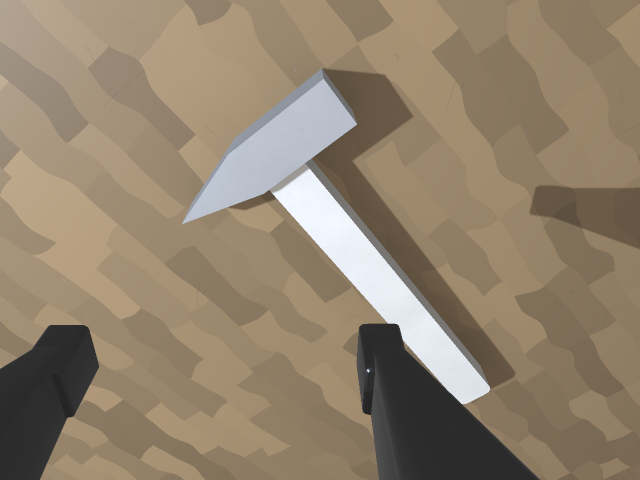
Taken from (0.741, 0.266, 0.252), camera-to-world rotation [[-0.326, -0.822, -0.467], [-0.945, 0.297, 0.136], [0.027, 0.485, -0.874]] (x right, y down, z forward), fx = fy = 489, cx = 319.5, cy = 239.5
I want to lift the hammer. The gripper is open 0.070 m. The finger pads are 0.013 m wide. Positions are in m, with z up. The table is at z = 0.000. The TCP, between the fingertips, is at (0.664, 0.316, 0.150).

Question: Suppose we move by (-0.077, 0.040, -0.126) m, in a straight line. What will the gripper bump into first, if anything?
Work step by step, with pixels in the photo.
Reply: Path of the gripper's tip: (227, 346) to (248, 313)
Height above the table: 0.150 m to 0.025 m
Nothing is in the way.
Answer: Nothing
